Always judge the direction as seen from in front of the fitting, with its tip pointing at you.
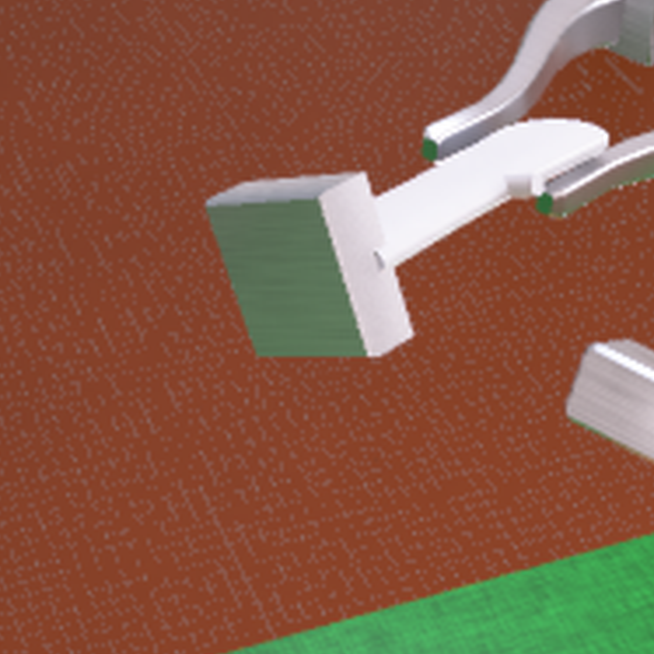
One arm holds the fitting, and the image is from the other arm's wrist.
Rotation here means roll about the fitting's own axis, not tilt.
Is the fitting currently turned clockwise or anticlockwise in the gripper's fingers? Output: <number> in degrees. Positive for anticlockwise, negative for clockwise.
25.8
